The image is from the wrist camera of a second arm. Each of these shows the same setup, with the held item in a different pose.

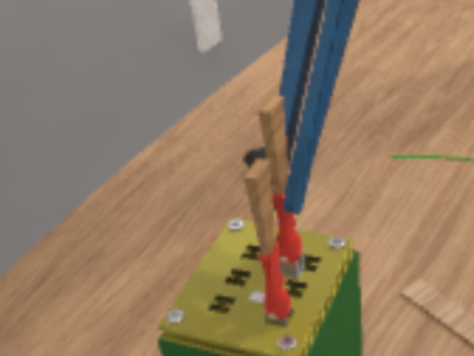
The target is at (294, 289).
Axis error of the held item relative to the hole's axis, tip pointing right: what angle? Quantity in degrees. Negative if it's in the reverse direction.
0
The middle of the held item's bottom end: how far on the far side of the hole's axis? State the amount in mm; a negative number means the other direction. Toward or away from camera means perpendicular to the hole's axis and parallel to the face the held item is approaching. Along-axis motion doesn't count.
0.0
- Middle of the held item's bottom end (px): (292, 271)
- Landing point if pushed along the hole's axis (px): (294, 289)
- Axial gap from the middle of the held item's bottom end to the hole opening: 9.3 mm

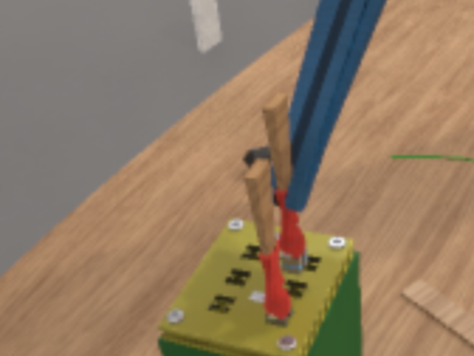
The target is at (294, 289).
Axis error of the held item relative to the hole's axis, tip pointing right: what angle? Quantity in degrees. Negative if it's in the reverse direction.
0
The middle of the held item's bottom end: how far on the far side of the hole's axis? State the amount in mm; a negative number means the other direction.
2.7
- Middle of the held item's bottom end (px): (295, 267)
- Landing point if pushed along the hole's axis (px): (297, 283)
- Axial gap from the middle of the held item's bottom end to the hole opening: 8.6 mm

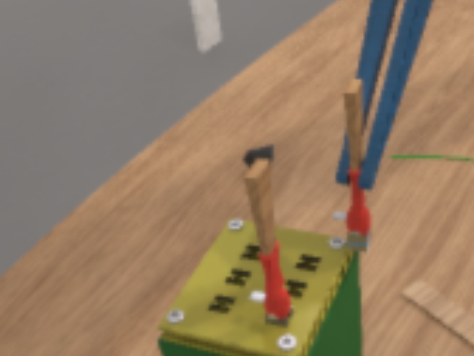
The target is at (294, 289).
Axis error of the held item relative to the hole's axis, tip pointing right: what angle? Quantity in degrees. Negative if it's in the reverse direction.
0
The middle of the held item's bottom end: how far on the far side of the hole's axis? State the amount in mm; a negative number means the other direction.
19.6
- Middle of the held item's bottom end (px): (359, 245)
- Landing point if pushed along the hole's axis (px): (359, 250)
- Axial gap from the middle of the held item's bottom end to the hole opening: 2.7 mm

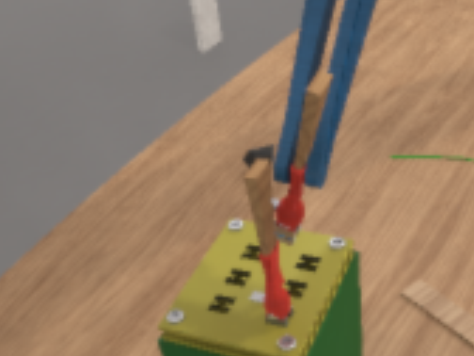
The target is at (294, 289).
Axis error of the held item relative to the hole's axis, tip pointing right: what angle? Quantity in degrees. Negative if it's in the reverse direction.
-12
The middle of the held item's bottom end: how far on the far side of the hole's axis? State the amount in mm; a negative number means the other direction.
-1.8
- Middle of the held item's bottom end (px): (285, 234)
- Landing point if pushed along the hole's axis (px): (293, 292)
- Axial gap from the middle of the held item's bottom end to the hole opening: 29.2 mm

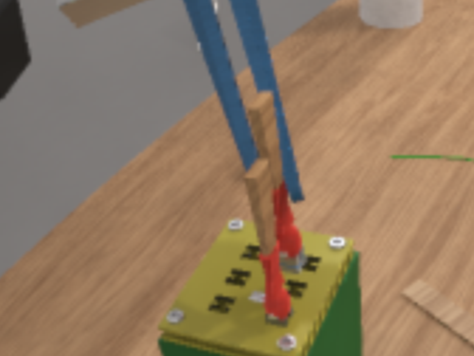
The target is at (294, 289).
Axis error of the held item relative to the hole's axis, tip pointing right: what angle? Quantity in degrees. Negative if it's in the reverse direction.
3
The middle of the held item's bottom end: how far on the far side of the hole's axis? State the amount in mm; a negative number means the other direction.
1.6
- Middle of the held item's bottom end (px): (293, 266)
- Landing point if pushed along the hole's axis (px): (295, 285)
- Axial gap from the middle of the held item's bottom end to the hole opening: 10.4 mm

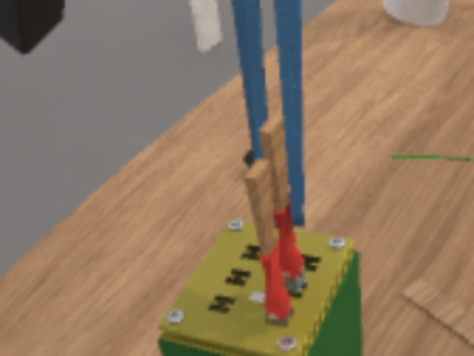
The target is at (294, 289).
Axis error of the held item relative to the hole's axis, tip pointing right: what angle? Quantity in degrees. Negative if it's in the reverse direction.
0
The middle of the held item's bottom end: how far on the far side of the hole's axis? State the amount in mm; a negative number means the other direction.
0.1
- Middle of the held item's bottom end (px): (293, 285)
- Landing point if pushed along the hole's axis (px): (293, 289)
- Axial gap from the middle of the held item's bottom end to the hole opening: 1.7 mm

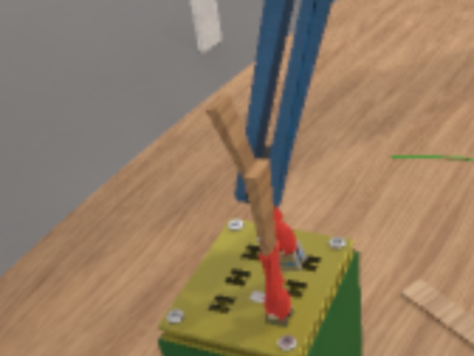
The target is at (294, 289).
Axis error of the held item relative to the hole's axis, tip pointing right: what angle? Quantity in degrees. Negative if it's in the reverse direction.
15
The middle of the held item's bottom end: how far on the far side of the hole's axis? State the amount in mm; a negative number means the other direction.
3.7
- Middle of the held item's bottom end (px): (294, 265)
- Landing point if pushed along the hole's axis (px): (296, 282)
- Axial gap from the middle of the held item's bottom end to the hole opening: 9.0 mm

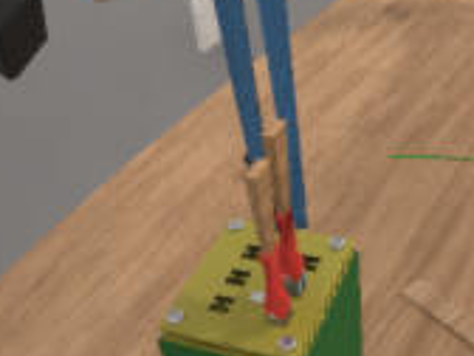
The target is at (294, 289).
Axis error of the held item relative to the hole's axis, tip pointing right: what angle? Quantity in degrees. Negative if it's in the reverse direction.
0
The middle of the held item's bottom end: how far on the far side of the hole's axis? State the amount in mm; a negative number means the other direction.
-0.1
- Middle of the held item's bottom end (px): (294, 289)
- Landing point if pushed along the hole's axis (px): (294, 289)
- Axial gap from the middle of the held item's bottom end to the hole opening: 0.2 mm
